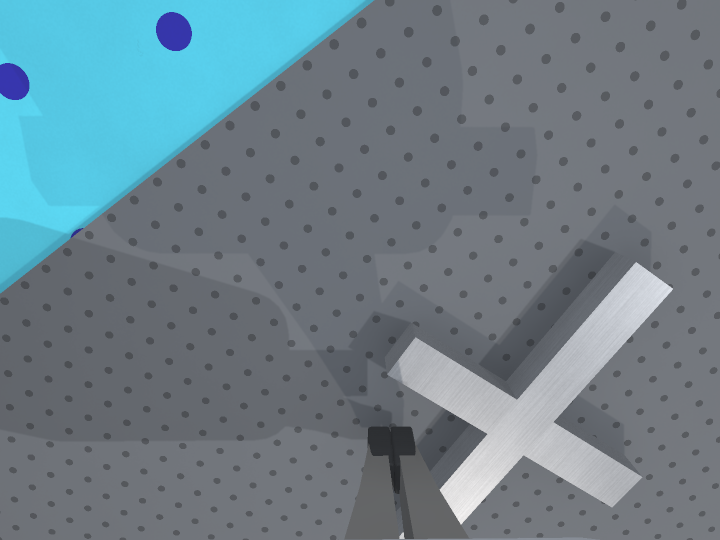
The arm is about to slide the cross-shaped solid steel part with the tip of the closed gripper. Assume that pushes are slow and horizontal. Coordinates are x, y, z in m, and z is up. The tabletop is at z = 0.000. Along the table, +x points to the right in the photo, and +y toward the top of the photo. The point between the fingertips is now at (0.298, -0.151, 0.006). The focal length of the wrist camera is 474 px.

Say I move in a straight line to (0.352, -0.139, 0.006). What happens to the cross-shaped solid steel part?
It slides along with almost no turn.

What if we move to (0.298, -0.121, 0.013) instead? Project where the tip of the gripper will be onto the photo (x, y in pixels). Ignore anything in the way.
(392, 376)

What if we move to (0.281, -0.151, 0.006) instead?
(342, 440)

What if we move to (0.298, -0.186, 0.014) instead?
(389, 532)

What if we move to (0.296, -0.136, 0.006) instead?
(383, 404)

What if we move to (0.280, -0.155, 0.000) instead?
(340, 439)
